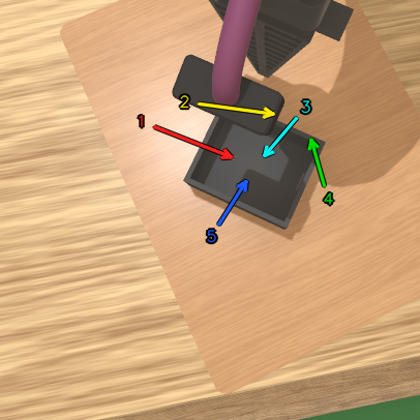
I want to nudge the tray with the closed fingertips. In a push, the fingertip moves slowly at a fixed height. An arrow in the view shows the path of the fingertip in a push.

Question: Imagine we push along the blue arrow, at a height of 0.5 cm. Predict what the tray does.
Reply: It slides along with almost no turn.
